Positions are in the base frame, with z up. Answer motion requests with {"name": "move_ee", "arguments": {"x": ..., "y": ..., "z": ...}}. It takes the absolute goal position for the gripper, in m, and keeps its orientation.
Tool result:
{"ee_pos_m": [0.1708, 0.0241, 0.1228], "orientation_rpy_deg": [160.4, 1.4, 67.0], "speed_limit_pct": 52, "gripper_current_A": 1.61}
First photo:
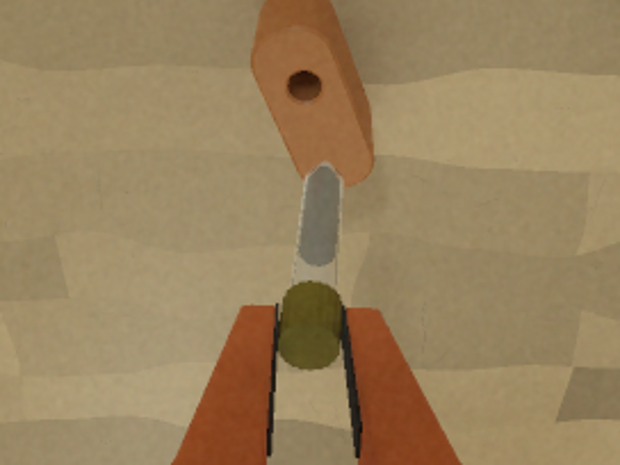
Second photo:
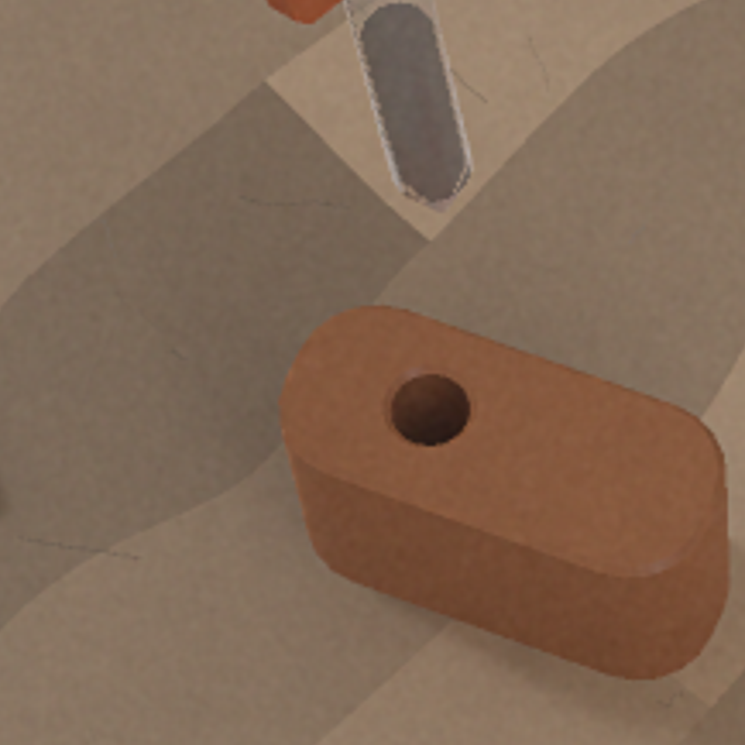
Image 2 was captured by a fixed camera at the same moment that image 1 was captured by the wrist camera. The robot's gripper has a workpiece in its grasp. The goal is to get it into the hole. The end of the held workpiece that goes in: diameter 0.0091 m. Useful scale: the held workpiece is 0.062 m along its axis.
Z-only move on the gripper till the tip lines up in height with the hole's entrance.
{"name": "move_ee", "arguments": {"x": 0.1708, "y": 0.0241, "z": 0.0832}}

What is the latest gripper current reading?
1.61 A

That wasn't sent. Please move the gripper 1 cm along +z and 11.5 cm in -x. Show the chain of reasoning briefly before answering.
Now at [0.1708, 0.0241, 0.1228]
Move by [-0.1150, 0.0000, 0.0100]
x: 0.1708 - 0.1150 = 0.0558
y: 0.0241 + 0.0000 = 0.0241
z: 0.1228 + 0.0100 = 0.1328
So: {"name": "move_ee", "arguments": {"x": 0.0558, "y": 0.0241, "z": 0.1328}}
